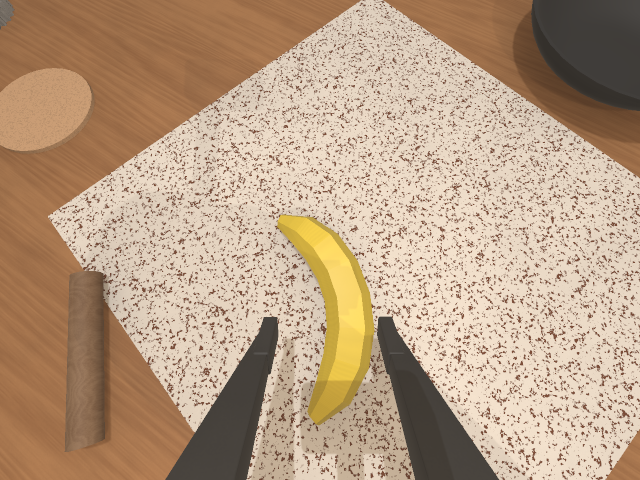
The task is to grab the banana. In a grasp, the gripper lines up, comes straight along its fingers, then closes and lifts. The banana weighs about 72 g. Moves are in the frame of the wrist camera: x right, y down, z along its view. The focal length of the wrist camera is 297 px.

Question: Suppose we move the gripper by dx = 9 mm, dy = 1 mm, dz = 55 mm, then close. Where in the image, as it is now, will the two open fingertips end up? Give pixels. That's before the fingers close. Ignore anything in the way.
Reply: (302, 304) and (374, 304)

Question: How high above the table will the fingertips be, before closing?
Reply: 10 mm

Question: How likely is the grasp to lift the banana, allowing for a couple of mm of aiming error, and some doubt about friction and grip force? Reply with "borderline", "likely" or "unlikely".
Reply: likely

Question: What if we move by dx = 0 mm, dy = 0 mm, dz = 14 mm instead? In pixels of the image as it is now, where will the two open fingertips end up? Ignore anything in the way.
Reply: (281, 318) and (372, 318)

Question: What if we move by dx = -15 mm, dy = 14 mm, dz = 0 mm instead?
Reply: (249, 353) and (348, 353)
